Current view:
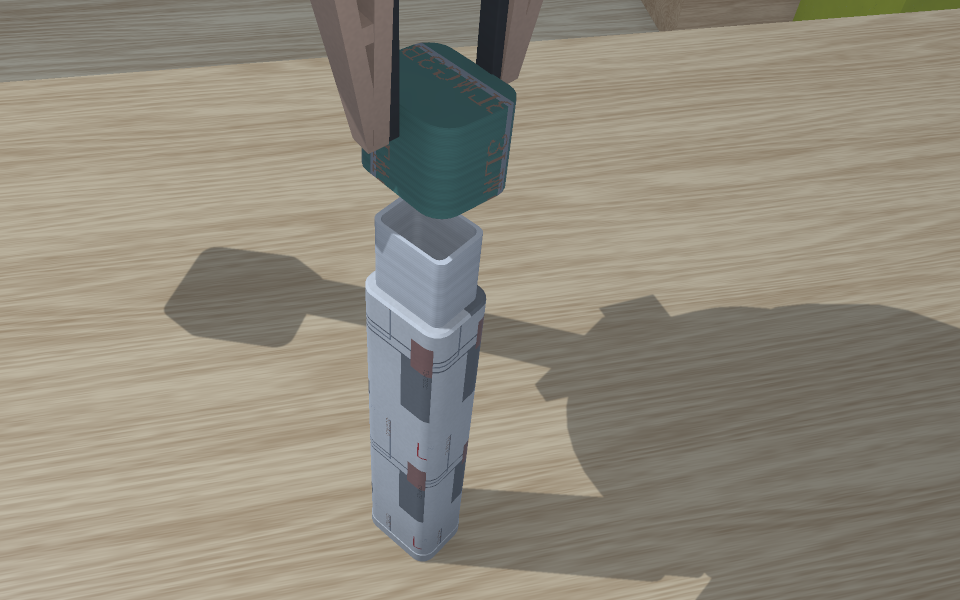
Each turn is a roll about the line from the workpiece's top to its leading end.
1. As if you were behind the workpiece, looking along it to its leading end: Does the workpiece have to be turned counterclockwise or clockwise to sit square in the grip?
Clockwise
